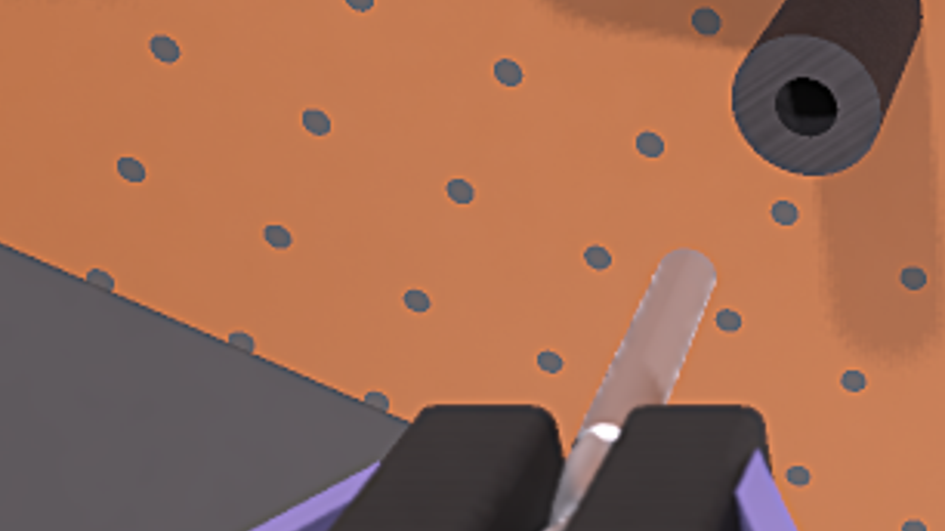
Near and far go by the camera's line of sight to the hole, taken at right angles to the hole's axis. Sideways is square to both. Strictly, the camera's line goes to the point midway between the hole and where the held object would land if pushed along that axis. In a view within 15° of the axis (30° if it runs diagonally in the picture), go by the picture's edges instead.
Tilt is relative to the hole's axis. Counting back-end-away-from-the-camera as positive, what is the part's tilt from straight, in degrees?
-2.0 degrees

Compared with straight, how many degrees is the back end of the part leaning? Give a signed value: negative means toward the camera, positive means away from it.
-2.0°

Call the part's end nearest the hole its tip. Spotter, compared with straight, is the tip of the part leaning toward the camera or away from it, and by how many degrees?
Away from the camera, 2.0°

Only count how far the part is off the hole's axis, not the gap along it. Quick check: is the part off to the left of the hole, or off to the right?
It's off to the left.

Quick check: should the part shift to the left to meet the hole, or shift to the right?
It should shift to the right.

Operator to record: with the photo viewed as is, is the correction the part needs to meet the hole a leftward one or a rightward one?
Rightward

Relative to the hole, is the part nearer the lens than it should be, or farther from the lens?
Farther

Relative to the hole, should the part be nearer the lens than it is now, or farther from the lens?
Nearer

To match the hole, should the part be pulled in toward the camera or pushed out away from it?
Pulled in

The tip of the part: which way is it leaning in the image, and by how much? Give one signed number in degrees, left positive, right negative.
3.0°
